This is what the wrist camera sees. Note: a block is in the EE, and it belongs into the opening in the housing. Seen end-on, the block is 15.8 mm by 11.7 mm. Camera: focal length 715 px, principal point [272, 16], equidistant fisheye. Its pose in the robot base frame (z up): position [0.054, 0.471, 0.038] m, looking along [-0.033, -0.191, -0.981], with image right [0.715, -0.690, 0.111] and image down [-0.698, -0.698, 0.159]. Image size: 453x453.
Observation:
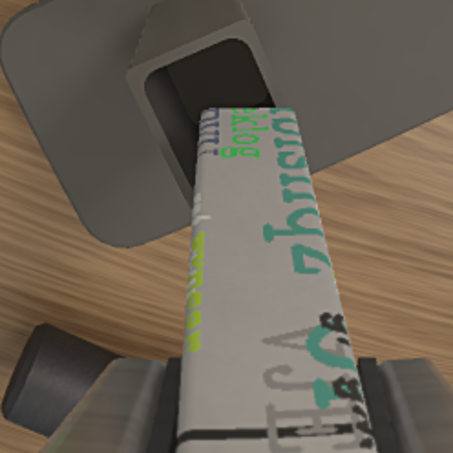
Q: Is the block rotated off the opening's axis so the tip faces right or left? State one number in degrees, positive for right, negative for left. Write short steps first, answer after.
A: Tip at [248, 162]
30 mm back along its center line: [258, 304]
If it were straight, that would be at [275, 279]
The difference has a component of 21.0 px left
At about 11.12 px/mm, that's 21.0 / 11.12 = 1.9 mm
Its back end leans asin(1.9 / 30) = 4° that way, so its tip points right
=> 4
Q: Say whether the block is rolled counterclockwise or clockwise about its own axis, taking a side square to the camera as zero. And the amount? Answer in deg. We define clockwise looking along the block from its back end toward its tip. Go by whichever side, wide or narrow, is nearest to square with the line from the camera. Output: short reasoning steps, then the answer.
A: Across its tip, its midline runs from [210, 163] to [286, 161]
Square to the camera, that would run from [210, 164] to [286, 159]
So it's rolled about 3° clockwise
=> 3° clockwise
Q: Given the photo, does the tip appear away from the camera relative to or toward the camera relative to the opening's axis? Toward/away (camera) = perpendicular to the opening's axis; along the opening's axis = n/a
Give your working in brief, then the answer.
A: Tip at [248, 162], opening at [219, 119]
Gap along the axis ≈ 1.9 mm
Pushed straight in, it lands at [247, 157]
Its miss has a component of 42.3 px away from the camera
Scale that way ≈ 7.28 px/mm
Offset = 42.3 / 7.28 = 5.8 mm
=> Away
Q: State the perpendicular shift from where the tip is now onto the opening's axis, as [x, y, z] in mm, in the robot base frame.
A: [1.2, 6.3, 0.0]
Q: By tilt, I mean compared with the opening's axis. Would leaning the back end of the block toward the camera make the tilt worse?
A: No
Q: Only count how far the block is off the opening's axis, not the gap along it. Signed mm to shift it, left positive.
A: 2.6 mm
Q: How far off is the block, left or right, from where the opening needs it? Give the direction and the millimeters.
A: 2.6 mm right
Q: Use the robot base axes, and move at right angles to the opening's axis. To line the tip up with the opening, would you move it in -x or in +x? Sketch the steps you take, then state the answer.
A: Move right ≈ -2.6 mm, along [0.82, -0.57, 0.00]
Move away from the camera ≈ -5.8 mm, along [-0.57, -0.82, 0.00]
x: -2.6 × 0.82 + -5.8 × -0.57 = 1.2 mm
=> +x
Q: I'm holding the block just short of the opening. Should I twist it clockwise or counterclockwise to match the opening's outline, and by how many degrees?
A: Counterclockwise, 22 degrees.
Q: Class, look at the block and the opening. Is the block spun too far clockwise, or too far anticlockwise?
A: clockwise
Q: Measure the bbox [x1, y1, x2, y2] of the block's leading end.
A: [208, 112, 287, 209]
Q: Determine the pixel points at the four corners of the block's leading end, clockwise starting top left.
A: [208, 113], [287, 112], [285, 208], [211, 209]
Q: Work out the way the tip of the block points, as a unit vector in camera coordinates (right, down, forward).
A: [-0.06, -0.25, 0.97]
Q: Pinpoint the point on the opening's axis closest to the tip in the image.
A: [220, 123]
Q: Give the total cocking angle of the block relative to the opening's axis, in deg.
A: 6
